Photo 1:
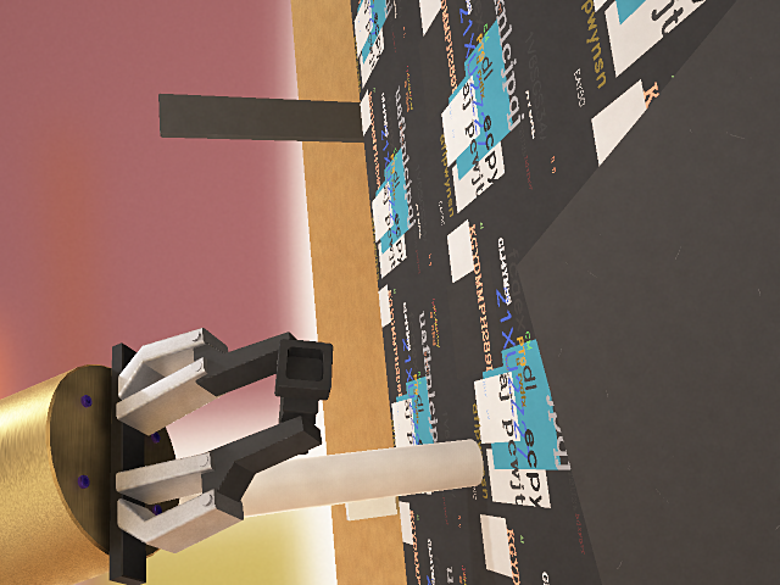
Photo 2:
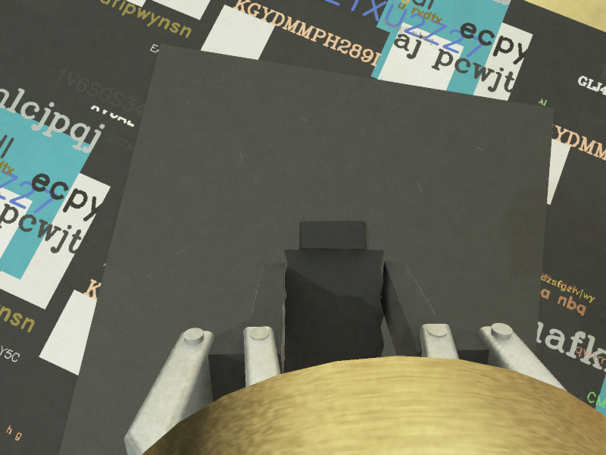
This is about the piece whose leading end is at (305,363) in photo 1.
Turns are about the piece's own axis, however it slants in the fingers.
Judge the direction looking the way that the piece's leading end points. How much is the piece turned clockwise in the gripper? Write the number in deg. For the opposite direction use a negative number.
-11
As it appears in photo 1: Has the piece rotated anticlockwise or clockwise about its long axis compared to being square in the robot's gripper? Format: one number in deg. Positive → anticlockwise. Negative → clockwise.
-11
